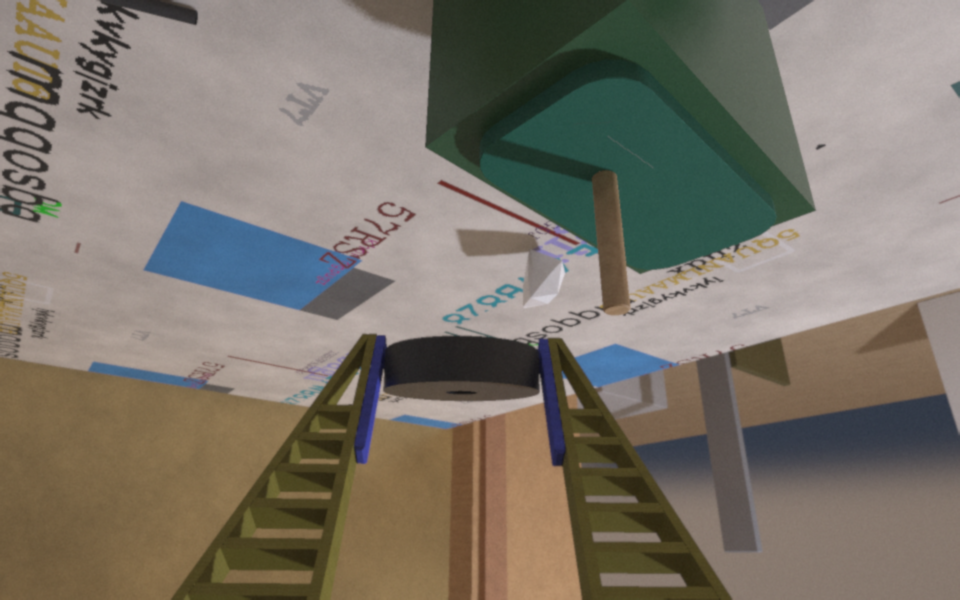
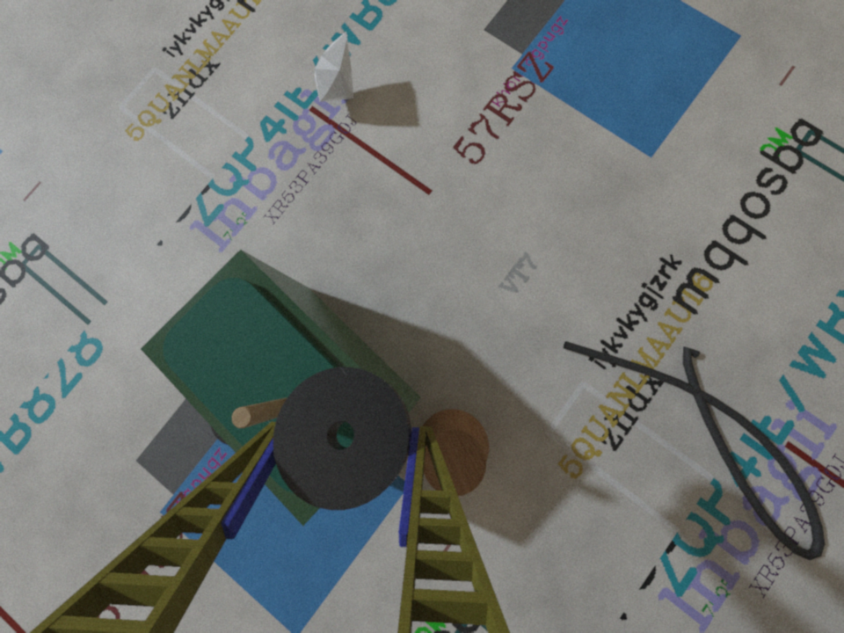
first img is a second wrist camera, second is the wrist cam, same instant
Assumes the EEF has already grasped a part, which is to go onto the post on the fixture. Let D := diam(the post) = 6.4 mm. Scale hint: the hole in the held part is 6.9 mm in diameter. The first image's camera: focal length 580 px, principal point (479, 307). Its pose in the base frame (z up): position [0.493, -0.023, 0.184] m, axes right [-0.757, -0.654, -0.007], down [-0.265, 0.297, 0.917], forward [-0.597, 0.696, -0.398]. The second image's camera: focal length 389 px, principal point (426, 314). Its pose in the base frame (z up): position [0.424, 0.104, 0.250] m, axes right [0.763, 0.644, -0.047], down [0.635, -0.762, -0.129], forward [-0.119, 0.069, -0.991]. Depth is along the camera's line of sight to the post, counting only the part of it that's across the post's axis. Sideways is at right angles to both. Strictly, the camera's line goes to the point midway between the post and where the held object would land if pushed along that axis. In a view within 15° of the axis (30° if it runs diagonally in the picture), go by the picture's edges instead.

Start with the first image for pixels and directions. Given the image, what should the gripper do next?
Swing the part's back end 8 degrees toward the viewer, pivoting on its leading end. Shift the part 36 mm to the right and 7 mm away from the viewer. Then push it straight on.
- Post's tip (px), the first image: (616, 310)
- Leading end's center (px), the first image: (462, 351)
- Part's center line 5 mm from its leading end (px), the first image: (461, 374)
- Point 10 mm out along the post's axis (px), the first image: (620, 351)
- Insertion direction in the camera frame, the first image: [0.01, -0.92, 0.40]
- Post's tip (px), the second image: (241, 417)
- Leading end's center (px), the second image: (349, 434)
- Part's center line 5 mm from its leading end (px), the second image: (344, 434)
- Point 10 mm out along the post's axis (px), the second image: (223, 422)
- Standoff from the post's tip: 12 mm
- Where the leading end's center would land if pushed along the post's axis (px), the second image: (358, 427)
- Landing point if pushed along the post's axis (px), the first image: (463, 304)
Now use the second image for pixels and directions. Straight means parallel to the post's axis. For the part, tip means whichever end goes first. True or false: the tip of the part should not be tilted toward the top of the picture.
False
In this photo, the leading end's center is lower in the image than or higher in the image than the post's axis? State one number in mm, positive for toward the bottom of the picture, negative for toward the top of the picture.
16
